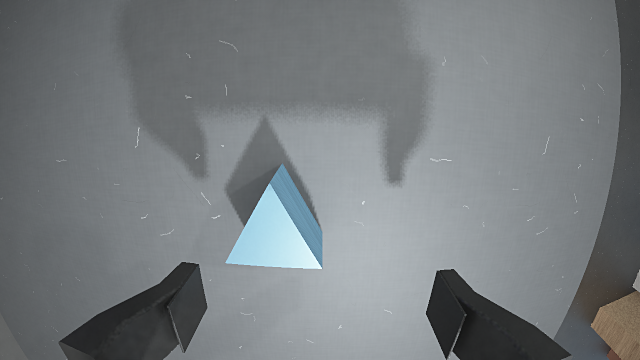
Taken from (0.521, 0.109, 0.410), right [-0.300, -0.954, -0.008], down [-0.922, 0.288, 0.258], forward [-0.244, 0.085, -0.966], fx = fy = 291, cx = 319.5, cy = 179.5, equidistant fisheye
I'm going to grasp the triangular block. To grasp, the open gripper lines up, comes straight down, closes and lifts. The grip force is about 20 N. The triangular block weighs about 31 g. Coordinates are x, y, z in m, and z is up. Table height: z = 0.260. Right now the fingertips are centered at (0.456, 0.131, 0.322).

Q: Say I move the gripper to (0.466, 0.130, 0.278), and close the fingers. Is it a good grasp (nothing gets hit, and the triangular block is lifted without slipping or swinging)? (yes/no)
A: yes
